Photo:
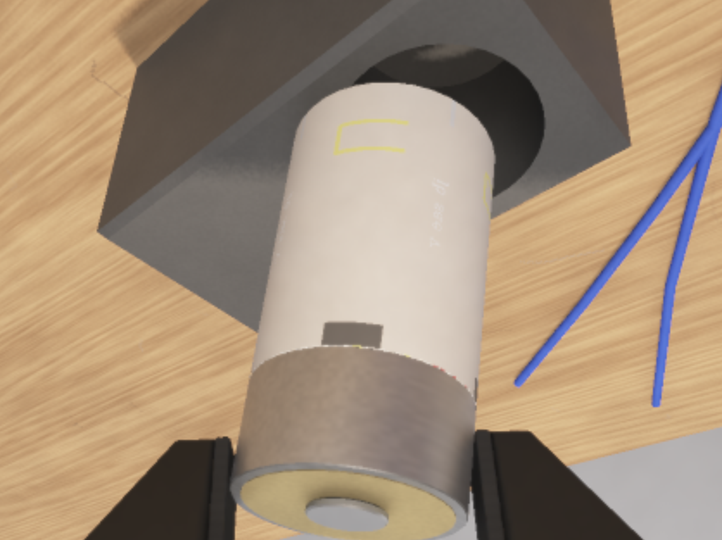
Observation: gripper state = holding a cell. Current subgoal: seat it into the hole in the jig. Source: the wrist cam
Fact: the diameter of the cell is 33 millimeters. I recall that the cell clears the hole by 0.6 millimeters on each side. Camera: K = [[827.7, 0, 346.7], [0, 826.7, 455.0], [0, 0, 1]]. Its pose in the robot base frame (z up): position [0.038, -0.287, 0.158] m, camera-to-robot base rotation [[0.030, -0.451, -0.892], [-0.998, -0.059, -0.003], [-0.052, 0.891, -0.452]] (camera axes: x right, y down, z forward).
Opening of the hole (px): [438, 136]
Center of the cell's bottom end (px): [393, 159]
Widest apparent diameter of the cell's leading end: 201 px
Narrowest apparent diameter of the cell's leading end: 141 px
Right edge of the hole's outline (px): [543, 136]
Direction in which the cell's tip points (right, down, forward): [0.12, -0.92, 0.37]
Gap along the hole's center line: 3.8 mm
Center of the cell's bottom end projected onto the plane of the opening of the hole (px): [393, 143]
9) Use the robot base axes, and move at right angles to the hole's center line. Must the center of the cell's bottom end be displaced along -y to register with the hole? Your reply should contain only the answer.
Yes
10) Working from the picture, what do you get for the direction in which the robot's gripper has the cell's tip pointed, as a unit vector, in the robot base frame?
[0.09, -0.07, -0.99]
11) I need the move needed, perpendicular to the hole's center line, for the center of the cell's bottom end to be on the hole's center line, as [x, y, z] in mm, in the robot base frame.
[1.9, -7.2, 0.0]
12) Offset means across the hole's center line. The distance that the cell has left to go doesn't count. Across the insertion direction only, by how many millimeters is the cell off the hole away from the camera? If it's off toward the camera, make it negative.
+1.3 mm
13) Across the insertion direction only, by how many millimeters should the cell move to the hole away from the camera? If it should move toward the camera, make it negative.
-1.3 mm
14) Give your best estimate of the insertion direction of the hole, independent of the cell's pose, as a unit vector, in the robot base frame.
[0.00, 0.00, -1.00]
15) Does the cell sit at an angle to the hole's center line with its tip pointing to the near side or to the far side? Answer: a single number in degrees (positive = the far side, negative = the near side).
-5.0
